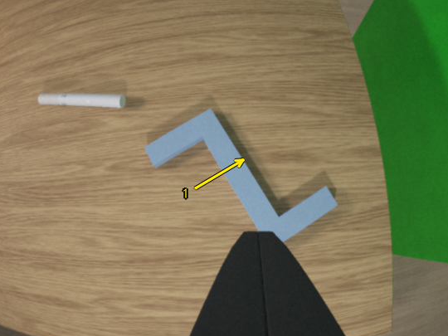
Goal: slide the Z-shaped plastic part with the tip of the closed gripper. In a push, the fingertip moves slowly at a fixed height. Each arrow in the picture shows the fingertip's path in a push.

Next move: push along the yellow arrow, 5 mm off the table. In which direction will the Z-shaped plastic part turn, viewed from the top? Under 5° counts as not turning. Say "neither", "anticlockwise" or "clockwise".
clockwise

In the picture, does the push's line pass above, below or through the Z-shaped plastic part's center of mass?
Above it

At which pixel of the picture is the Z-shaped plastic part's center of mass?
(239, 176)

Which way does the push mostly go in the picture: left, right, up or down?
right
